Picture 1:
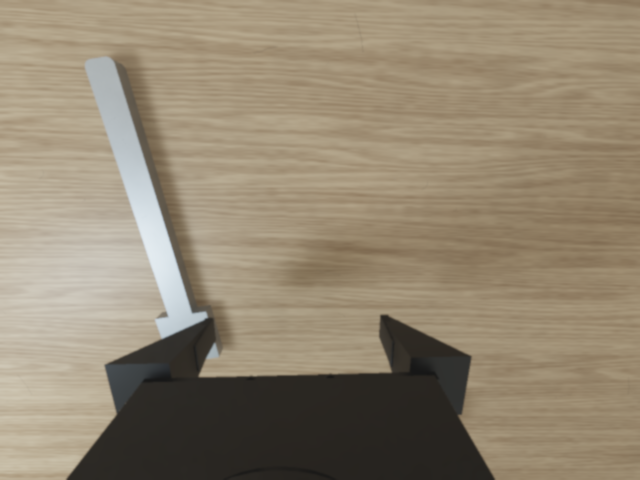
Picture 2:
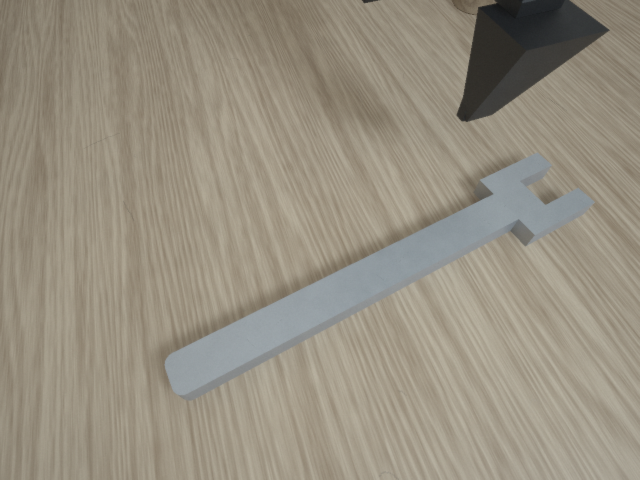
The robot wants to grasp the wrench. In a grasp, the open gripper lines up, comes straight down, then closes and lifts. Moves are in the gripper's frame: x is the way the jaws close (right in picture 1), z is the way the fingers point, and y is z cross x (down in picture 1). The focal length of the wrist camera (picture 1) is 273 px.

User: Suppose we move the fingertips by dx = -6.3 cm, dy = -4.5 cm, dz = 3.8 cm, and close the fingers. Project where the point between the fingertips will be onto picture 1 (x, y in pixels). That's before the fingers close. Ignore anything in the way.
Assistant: [212, 245]

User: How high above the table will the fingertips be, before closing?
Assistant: 0.4 cm

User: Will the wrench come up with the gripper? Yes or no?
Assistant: Yes
